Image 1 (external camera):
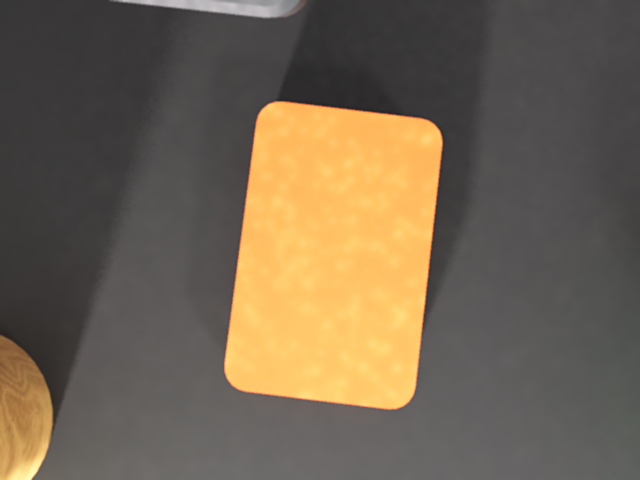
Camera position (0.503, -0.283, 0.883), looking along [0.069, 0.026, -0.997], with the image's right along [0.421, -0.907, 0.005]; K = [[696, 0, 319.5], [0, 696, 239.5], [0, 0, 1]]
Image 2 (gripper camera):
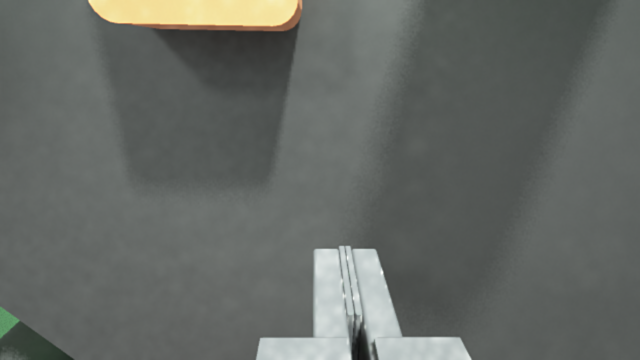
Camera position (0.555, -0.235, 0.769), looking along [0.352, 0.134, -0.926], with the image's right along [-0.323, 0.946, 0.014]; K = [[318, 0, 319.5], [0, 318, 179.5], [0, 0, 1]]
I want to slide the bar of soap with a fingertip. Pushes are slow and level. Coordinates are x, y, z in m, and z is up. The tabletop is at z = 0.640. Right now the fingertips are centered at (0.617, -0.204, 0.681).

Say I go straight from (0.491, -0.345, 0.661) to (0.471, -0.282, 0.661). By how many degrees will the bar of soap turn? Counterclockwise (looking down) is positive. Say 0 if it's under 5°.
-43
